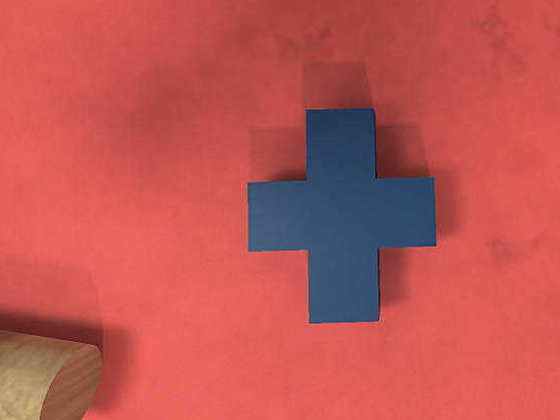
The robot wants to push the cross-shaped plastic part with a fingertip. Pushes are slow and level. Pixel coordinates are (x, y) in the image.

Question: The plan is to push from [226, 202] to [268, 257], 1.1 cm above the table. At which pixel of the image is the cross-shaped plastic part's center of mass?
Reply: [344, 212]

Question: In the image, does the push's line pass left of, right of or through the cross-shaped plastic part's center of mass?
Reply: Left of it

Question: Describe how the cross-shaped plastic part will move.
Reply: It slides, and turns counterclockwise by about 20° (seen from above).
